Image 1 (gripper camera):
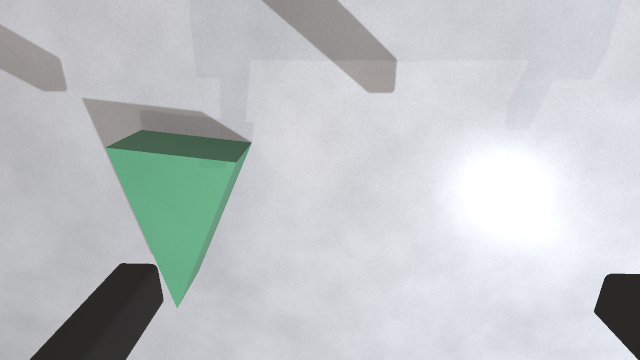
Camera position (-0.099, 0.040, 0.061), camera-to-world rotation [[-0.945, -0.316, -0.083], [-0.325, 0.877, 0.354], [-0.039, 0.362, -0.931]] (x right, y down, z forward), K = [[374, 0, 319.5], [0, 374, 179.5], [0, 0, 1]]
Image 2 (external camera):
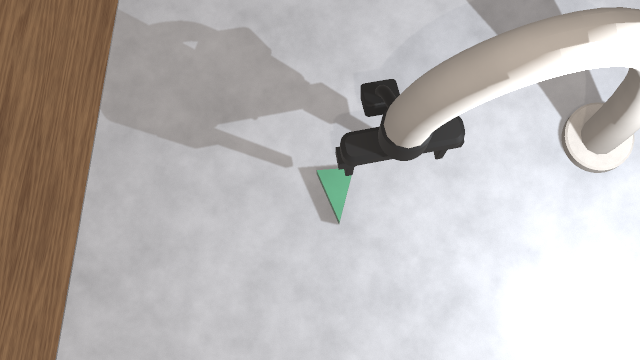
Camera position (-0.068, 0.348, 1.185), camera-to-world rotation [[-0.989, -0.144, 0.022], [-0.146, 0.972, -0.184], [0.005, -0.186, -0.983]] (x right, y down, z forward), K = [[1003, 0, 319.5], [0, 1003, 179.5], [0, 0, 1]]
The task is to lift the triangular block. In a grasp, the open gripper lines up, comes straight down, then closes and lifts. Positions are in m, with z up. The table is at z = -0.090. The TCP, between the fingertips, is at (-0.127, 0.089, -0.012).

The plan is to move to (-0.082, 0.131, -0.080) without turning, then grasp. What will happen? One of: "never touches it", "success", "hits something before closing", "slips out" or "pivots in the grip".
success
